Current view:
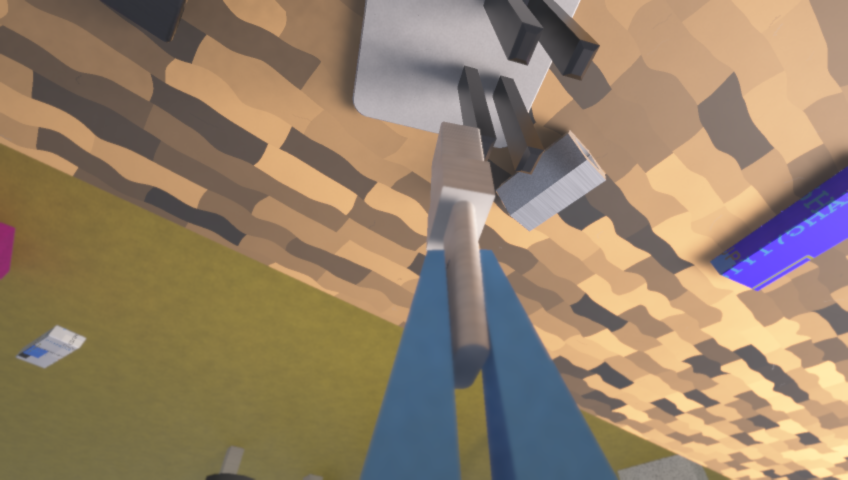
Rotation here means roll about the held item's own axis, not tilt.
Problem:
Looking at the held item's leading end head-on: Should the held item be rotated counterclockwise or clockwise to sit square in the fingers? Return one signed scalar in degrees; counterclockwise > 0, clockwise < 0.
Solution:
-11

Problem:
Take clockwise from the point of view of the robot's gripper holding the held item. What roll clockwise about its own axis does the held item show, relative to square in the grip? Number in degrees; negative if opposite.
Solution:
11

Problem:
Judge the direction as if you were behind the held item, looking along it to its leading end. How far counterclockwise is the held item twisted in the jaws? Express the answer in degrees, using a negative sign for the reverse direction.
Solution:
-11

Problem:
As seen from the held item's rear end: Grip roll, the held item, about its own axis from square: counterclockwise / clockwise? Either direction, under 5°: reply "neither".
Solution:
clockwise
